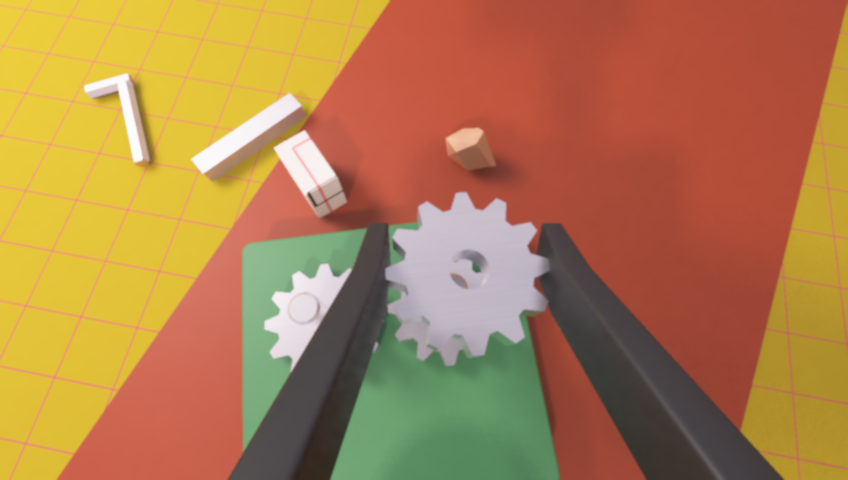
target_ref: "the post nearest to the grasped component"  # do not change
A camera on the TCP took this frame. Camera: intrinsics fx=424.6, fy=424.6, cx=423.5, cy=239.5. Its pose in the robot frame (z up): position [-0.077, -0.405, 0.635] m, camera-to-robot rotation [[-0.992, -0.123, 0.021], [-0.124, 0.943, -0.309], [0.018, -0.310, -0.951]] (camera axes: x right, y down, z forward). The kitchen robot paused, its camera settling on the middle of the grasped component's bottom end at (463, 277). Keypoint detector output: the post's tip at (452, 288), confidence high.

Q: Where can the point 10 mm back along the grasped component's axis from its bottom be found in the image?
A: (468, 269)

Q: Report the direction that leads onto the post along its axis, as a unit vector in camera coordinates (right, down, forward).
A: [-0.02, 0.31, 0.95]

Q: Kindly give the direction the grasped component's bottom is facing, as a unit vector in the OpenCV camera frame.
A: [-0.06, 0.31, 0.95]

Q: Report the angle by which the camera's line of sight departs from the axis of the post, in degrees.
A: 13°

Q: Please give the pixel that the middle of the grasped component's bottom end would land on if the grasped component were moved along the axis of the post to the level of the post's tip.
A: (459, 285)

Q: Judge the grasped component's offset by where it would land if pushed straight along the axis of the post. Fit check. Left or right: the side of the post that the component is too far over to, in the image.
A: Right

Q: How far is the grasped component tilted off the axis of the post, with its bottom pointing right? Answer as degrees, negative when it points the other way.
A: -2

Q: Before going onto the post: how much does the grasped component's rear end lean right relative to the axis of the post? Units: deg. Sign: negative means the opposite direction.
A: 2

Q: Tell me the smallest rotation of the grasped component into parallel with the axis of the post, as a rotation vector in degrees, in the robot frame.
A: [0, 2, 0]

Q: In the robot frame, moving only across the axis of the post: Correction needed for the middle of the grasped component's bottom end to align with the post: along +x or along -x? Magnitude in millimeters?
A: +x, 2.6 mm

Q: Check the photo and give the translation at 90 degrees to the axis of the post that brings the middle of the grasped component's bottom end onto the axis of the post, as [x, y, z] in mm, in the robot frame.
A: [2.6, 1.1, 0.0]

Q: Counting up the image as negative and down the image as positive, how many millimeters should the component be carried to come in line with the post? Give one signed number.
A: +0.8 mm

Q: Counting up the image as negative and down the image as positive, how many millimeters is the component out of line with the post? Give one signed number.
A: -0.8 mm

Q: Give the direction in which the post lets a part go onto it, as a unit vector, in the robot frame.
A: [0.00, 0.00, -1.00]
